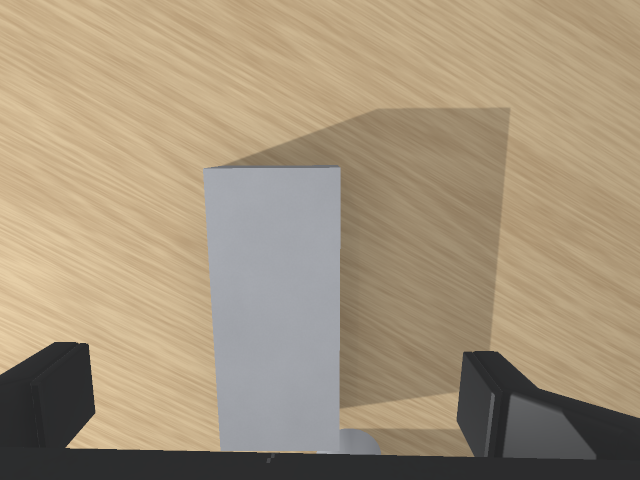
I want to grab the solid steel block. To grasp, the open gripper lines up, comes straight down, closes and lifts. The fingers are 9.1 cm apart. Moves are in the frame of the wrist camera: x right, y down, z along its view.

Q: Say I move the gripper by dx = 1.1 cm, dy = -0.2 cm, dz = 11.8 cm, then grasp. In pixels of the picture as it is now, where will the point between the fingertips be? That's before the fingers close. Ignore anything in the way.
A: (319, 302)

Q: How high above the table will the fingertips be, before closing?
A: 1.6 cm

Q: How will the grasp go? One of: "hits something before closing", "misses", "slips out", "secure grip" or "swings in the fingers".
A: hits something before closing

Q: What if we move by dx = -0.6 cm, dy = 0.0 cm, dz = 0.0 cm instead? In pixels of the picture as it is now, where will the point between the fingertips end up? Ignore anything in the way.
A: (253, 382)

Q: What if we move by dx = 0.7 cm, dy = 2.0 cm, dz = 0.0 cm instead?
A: (302, 462)

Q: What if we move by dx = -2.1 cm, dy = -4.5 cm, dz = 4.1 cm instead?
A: (229, 213)

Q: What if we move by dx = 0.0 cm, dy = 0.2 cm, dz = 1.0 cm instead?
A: (279, 378)
